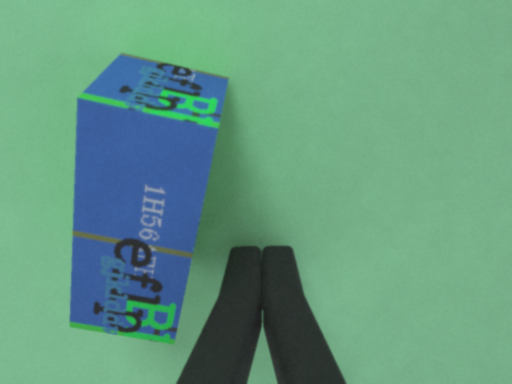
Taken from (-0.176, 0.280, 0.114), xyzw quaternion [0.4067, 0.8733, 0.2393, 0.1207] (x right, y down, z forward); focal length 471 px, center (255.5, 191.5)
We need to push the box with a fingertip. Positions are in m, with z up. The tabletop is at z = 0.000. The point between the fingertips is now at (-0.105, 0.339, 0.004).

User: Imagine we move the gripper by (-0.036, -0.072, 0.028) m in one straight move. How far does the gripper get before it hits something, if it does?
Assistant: About 0.012 m
